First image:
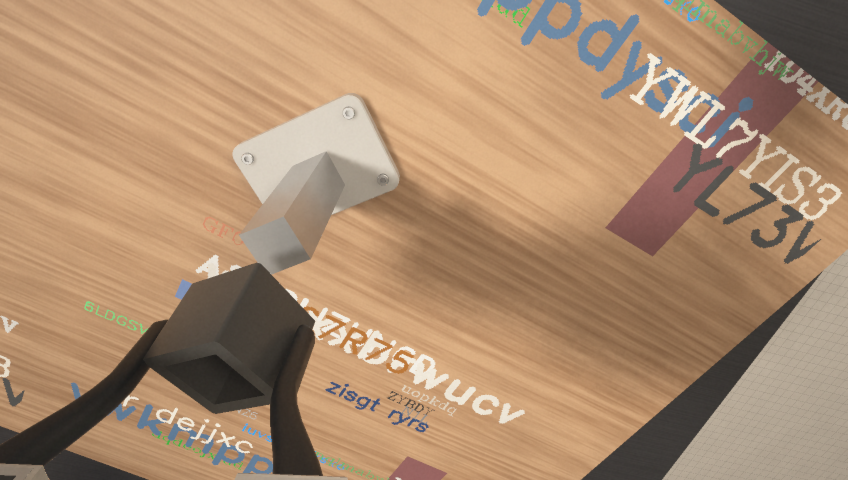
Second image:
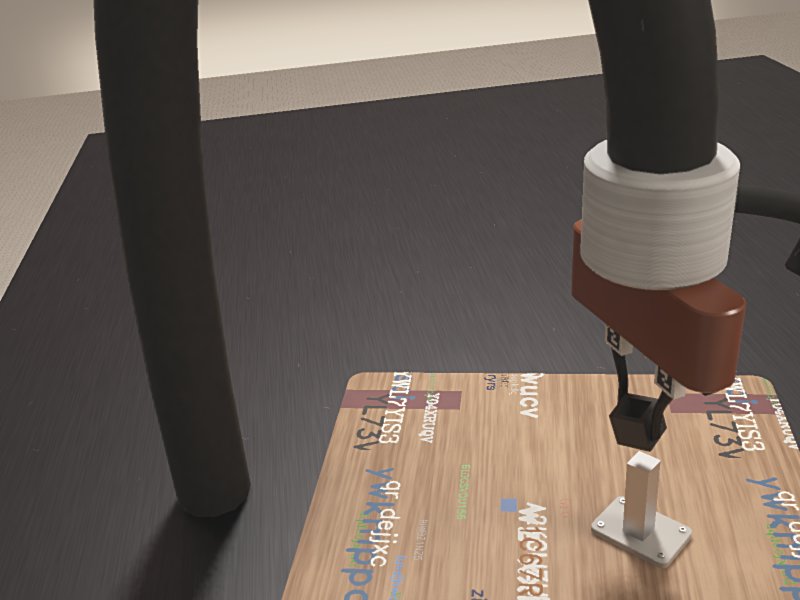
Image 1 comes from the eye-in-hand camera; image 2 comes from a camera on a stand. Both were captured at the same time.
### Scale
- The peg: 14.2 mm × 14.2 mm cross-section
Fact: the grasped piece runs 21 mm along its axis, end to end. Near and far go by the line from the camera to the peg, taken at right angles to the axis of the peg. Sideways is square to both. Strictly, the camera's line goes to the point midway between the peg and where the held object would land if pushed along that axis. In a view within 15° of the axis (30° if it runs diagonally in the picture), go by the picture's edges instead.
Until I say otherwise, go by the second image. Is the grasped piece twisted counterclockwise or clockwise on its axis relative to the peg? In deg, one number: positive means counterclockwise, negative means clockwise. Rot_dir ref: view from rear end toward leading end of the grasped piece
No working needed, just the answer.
2
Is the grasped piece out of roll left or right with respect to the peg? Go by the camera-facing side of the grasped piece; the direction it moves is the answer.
right
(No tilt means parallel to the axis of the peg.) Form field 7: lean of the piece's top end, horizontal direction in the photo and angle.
Left, 15°
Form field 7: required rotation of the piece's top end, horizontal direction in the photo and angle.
Right, 15°
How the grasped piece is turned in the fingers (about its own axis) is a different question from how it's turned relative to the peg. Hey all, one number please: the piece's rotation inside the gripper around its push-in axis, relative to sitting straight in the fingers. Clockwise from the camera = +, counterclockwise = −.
-28°
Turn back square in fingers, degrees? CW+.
+28°
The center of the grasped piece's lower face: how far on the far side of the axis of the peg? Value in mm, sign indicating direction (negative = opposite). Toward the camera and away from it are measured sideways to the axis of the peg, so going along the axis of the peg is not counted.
-2.9
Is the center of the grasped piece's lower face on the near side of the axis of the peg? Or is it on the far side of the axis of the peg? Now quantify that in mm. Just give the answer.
near side, 2.9 mm
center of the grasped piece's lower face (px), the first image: (254, 302)
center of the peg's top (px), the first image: (275, 247)
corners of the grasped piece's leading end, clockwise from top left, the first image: (190, 283), (259, 260), (317, 321), (250, 338)
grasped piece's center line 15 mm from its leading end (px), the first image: (228, 355)
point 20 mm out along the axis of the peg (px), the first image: (250, 288)
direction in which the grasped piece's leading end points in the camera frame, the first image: [0.13, -0.67, 0.73]
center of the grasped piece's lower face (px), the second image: (642, 436)
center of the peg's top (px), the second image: (643, 461)
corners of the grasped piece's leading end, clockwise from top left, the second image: (633, 420), (667, 427), (650, 452), (616, 444)
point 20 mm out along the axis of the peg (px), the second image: (645, 435)
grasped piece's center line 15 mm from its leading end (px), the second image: (636, 416)
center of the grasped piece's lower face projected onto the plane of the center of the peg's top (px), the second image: (639, 464)
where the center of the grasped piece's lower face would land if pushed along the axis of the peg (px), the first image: (280, 258)
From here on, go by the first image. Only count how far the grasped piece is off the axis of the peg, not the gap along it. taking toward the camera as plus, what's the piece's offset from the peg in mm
-2.3 mm
